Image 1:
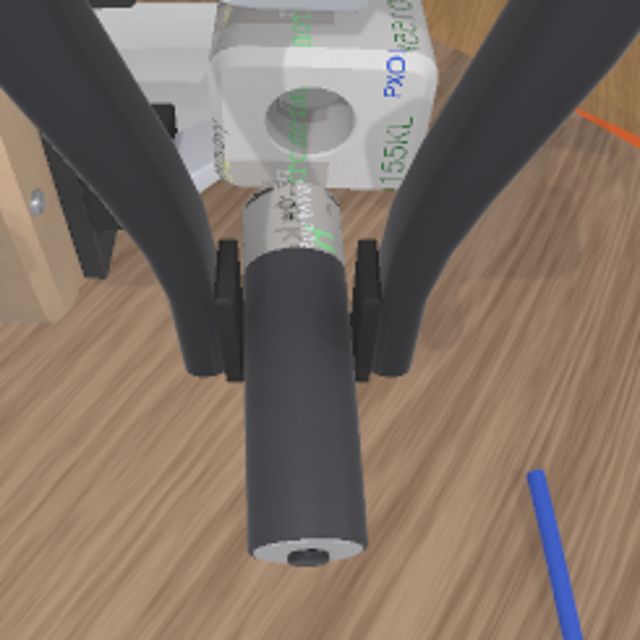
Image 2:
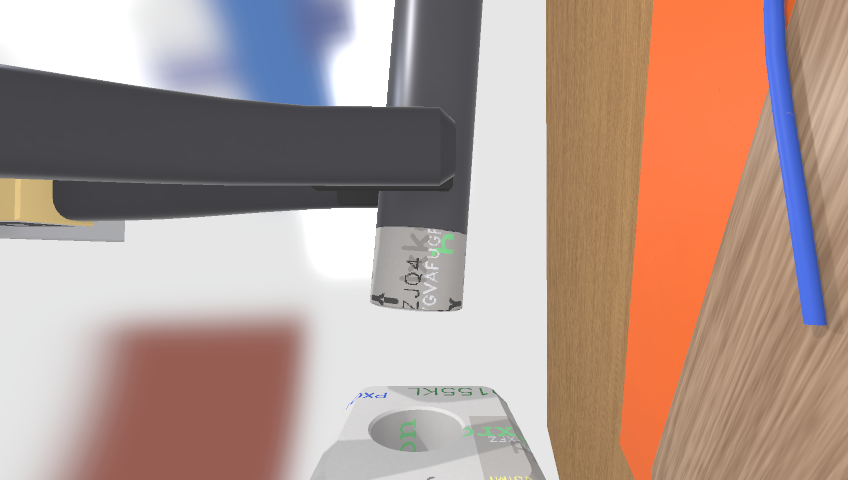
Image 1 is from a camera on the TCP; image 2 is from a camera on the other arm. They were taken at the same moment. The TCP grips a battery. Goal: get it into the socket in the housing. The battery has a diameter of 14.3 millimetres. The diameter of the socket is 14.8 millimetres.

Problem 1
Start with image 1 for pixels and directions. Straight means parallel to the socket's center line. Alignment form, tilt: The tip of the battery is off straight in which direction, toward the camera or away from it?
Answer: The tip is off straight by 4° toward the camera.
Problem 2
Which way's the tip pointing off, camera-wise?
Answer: Toward the camera.
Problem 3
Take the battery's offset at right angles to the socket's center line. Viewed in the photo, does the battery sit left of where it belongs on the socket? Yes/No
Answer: Yes
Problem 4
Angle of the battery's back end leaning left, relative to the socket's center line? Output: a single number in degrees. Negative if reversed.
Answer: -2
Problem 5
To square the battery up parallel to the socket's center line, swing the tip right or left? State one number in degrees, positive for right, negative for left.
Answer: 2
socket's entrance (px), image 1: (309, 123)
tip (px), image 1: (291, 210)
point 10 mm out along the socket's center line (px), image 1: (310, 165)
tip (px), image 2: (415, 306)
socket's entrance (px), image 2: (417, 426)
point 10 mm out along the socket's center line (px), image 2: (417, 363)
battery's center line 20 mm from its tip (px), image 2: (425, 179)
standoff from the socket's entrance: 20 mm
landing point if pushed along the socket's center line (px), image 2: (415, 435)
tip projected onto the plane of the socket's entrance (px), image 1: (292, 123)
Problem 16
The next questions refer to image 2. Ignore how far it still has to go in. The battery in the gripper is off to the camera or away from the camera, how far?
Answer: To the camera, 3 mm.
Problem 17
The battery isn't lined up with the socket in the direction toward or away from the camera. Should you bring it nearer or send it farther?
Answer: Farther
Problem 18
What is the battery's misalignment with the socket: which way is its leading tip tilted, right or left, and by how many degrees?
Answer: Left, 4 degrees
